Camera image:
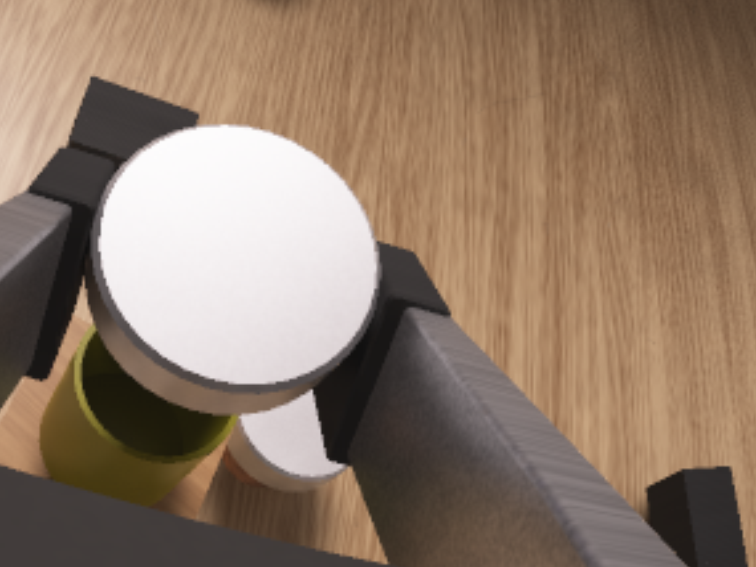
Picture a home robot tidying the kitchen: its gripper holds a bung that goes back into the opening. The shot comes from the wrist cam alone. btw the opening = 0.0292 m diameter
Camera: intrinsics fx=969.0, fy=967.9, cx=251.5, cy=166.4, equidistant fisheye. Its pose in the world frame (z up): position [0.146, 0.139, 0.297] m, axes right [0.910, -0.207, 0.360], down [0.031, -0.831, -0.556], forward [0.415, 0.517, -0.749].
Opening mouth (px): (159, 379)
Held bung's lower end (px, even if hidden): (195, 333)
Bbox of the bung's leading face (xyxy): [121, 265, 267, 404]
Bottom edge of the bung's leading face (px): (191, 404)
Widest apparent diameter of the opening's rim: 162 px
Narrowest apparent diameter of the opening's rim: 141 px
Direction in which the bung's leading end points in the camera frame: [-0.24, 0.49, 0.84]
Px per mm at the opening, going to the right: 5.4
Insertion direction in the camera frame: [-0.36, 0.56, 0.75]
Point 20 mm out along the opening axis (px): (194, 334)
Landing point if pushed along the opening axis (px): (160, 379)
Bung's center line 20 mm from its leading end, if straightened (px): (238, 275)
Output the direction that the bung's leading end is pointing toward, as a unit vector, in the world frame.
[0.15, 0.08, -0.99]
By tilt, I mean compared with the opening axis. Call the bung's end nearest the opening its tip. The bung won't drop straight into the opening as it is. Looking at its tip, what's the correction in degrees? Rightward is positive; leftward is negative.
-7°
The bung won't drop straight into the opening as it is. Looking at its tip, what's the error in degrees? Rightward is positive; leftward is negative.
+7°
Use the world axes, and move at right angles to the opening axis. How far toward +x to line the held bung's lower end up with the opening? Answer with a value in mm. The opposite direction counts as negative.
-0.1
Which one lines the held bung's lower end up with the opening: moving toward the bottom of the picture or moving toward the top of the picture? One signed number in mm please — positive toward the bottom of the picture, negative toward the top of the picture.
0.2
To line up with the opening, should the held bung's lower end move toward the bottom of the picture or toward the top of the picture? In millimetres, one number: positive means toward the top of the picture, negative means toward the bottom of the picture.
-0.2
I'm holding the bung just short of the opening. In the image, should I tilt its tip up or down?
Down
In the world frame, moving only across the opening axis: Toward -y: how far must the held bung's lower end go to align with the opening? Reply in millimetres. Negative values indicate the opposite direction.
0.1
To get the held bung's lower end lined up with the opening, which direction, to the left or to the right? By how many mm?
Left, 0.1 mm
